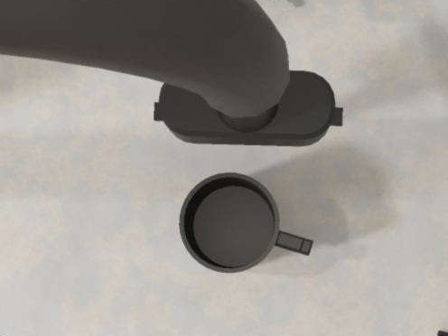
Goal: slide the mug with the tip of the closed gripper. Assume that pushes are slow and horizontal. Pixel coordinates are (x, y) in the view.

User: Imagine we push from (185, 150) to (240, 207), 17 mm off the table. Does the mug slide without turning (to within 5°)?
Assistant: No
